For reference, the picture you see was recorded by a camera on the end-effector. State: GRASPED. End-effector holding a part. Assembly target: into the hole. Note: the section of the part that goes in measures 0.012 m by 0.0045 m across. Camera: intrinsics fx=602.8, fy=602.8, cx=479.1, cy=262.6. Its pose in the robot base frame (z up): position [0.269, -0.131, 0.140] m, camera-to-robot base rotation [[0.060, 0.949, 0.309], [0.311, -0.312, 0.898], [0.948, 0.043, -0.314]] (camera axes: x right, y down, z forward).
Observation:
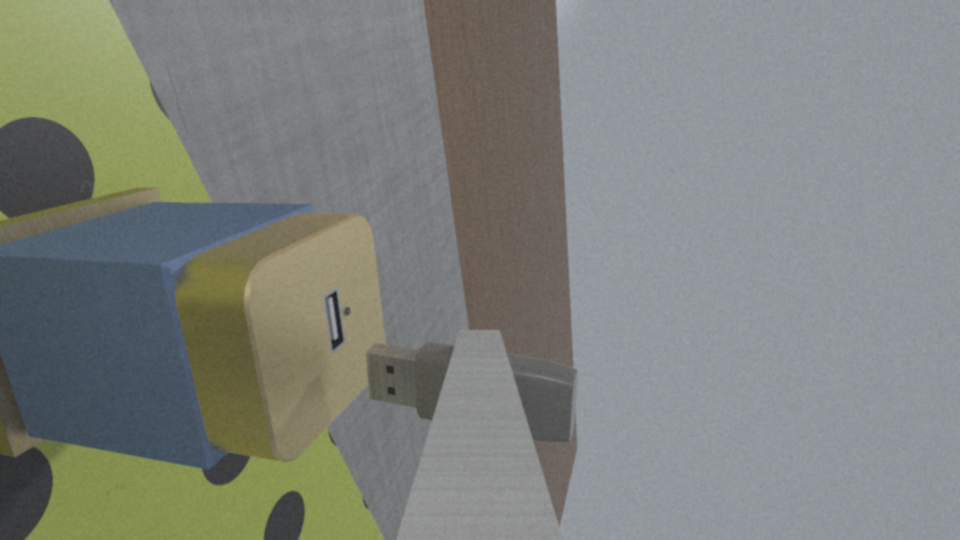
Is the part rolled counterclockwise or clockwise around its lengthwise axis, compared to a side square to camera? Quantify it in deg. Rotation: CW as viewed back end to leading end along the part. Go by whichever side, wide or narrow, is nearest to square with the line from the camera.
34° counterclockwise
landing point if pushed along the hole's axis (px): (341, 367)

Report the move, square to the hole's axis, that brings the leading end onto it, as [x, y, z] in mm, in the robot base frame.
[-11.6, -0.1, 0.0]
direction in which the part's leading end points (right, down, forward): [-0.96, -0.11, 0.27]

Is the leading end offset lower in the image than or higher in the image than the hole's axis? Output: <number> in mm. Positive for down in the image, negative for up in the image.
10.1

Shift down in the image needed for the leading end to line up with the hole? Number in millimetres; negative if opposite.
-10.1

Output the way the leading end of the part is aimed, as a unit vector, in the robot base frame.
[-0.07, -0.02, -1.00]

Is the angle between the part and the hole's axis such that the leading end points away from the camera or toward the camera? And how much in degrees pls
3° toward

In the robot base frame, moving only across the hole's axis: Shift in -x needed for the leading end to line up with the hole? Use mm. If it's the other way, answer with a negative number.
11.6
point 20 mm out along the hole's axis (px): (418, 327)
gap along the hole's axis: 7.5 mm

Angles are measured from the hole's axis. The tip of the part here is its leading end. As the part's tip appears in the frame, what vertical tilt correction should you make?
Tip tilted down

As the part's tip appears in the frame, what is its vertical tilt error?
Tip tilted up
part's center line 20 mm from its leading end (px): (457, 385)
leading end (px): (371, 370)
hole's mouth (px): (334, 320)

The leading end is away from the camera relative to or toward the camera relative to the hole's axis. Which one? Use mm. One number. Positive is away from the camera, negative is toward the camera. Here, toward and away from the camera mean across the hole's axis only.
5.6

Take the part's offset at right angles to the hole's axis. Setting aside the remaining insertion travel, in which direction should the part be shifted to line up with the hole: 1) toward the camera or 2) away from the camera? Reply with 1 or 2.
1
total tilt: 4°
